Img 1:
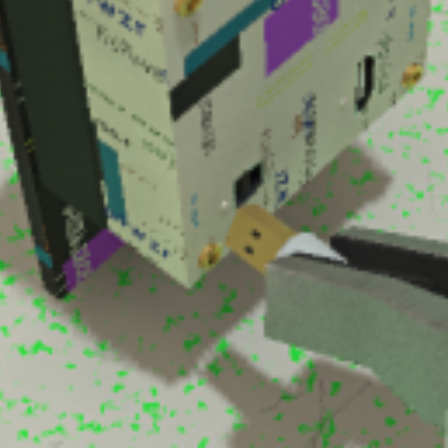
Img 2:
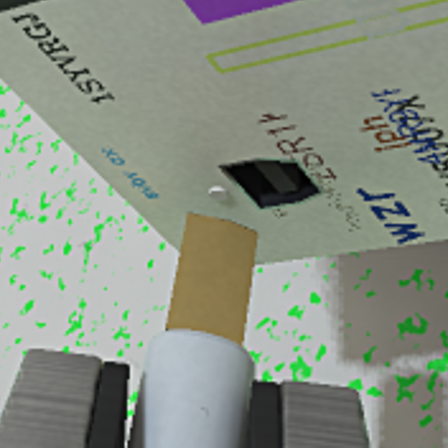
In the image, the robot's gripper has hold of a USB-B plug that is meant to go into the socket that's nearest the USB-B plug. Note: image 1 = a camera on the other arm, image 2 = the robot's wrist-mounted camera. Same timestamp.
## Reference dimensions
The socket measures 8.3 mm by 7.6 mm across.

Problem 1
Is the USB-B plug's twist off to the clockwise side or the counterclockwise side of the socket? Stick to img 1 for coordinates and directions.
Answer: clockwise

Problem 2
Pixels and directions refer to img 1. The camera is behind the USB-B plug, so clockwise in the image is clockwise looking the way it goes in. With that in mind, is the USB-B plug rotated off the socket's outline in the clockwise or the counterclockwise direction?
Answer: It's rotated off in the clockwise direction.
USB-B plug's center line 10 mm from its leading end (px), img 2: (205, 334)

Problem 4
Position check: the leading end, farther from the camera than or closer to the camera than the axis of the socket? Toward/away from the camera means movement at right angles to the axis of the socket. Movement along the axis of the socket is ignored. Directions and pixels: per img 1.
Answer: closer

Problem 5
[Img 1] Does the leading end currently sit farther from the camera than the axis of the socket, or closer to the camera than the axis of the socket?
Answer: closer
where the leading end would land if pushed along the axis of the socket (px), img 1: (225, 209)
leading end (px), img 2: (221, 237)
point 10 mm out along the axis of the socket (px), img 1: (289, 212)

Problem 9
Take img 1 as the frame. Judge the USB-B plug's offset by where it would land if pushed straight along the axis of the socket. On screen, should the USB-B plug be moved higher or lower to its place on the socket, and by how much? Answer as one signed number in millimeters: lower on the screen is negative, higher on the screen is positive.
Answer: +6.3 mm
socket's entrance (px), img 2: (275, 182)
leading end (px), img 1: (242, 221)
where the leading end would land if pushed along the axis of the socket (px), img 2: (225, 198)
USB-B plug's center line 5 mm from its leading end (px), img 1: (262, 236)
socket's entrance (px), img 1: (248, 183)

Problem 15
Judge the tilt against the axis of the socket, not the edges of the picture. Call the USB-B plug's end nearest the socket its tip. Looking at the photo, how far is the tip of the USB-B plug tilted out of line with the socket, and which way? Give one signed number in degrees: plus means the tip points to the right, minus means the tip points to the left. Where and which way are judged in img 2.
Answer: 3°

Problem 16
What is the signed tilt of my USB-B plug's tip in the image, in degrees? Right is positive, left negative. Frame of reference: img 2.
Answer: 3°
